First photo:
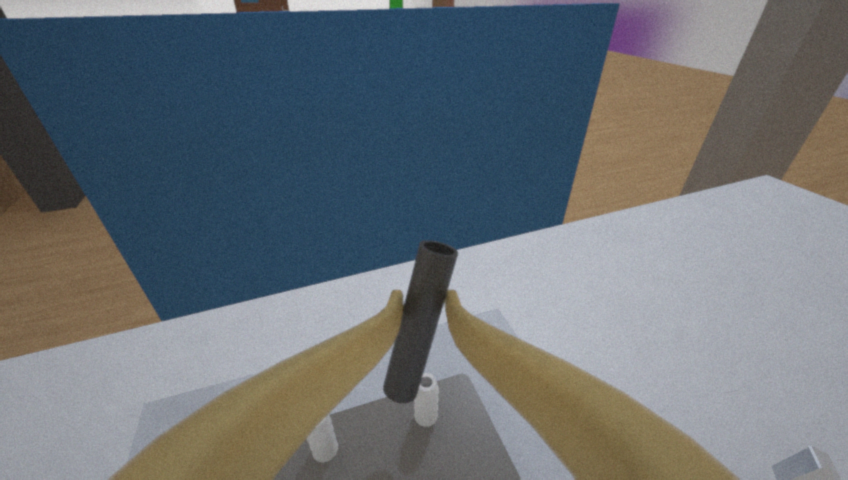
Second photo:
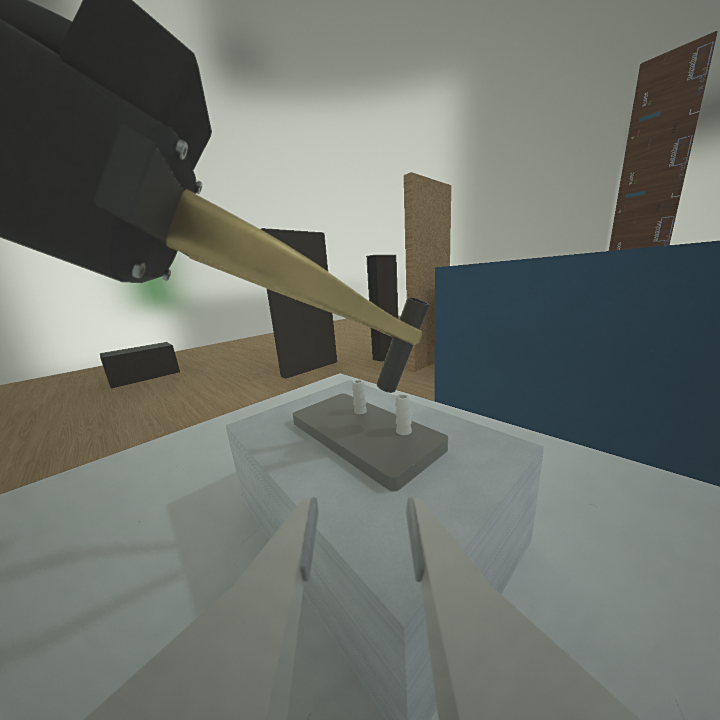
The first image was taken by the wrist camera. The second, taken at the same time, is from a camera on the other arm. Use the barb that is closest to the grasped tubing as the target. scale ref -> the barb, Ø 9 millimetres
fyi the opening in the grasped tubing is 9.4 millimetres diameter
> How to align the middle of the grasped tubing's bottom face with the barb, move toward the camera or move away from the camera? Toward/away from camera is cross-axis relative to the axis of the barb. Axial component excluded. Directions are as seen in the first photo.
away
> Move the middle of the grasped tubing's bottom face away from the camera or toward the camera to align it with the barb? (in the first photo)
away
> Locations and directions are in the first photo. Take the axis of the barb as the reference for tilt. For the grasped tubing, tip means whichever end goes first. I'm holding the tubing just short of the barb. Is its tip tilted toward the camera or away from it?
Toward the camera.
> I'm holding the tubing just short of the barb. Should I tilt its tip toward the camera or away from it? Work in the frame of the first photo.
Away from the camera.
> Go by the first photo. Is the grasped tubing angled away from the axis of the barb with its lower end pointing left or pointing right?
left
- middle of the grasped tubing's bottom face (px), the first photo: (399, 390)
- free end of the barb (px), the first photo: (426, 381)
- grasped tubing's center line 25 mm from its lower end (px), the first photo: (417, 327)
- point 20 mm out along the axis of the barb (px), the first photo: (426, 344)
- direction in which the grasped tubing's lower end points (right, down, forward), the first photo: [-0.24, 0.92, 0.31]
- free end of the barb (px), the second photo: (402, 396)
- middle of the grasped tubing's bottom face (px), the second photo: (385, 387)
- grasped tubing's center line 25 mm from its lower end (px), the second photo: (400, 348)
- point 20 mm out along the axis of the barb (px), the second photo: (401, 362)
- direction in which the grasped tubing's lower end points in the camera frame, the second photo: [-0.28, 0.88, 0.38]
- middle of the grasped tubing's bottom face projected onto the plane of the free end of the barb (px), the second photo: (386, 393)
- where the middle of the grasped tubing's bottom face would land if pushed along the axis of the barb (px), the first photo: (400, 397)
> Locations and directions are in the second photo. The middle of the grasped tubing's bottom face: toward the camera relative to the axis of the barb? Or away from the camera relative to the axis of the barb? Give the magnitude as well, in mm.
away, 5.0 mm
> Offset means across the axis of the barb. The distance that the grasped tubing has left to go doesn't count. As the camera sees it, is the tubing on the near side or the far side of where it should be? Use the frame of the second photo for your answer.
the far side
